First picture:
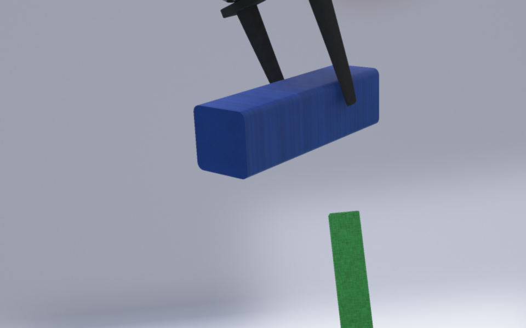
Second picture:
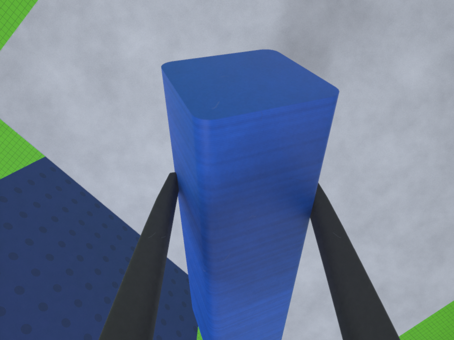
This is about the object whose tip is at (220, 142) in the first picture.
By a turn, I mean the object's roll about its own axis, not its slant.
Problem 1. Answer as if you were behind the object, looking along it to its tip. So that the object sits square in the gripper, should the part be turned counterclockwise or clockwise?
Clockwise

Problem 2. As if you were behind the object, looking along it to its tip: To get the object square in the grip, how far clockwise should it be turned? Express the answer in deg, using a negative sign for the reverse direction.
22

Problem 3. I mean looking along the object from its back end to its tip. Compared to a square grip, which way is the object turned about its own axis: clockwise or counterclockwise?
Counterclockwise
